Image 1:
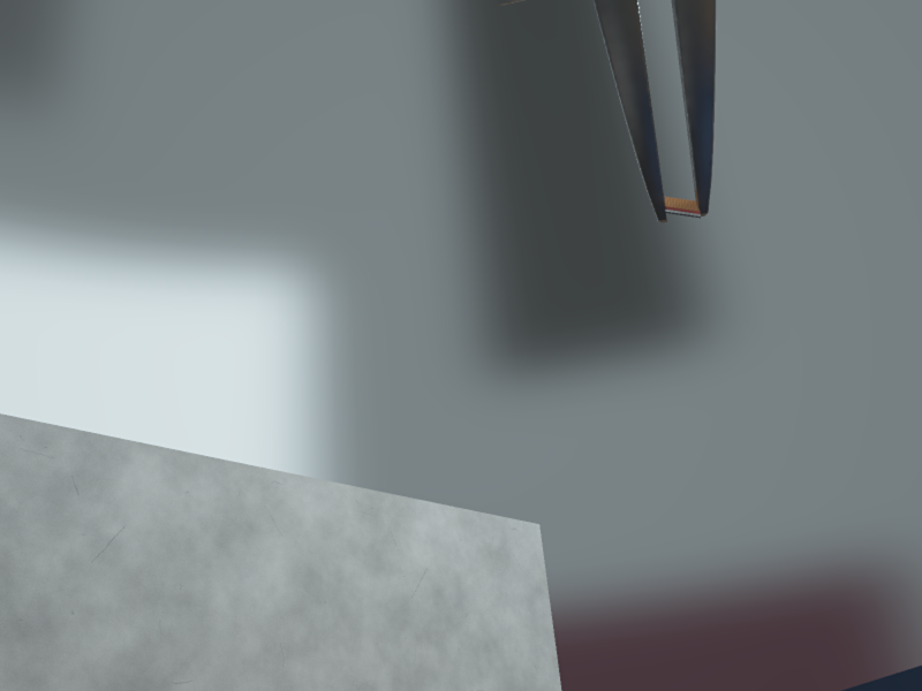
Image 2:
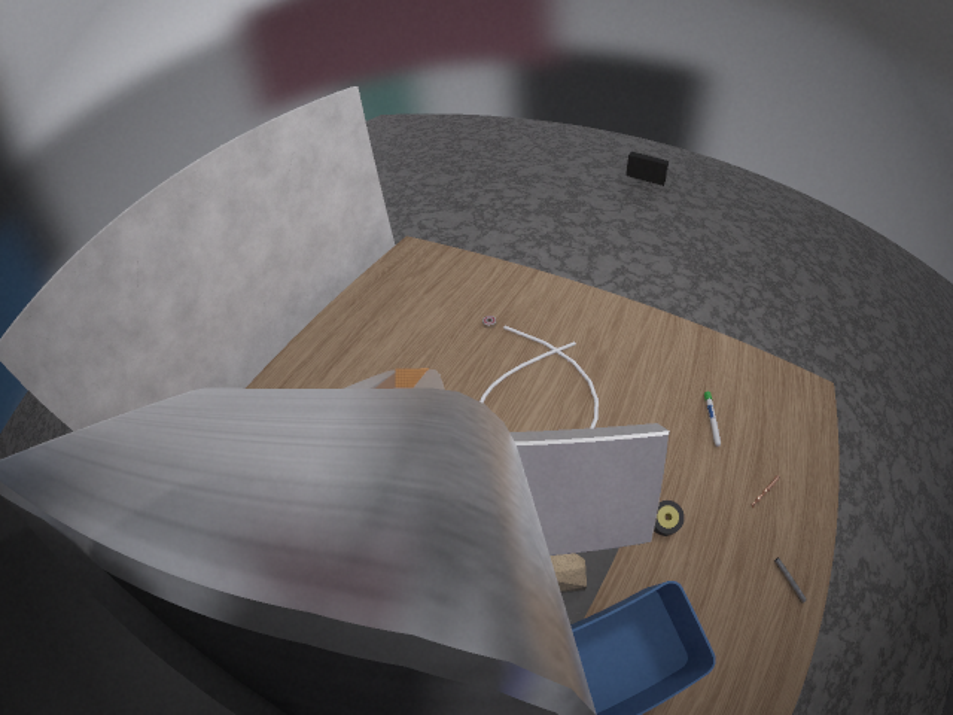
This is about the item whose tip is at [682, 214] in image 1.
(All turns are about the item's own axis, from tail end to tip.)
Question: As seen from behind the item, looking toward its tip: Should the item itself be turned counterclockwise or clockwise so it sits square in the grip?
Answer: Clockwise
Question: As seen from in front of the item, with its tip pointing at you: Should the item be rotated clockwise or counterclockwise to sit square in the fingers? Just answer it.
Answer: Counterclockwise
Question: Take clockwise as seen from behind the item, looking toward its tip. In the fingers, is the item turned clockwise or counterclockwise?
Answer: Counterclockwise
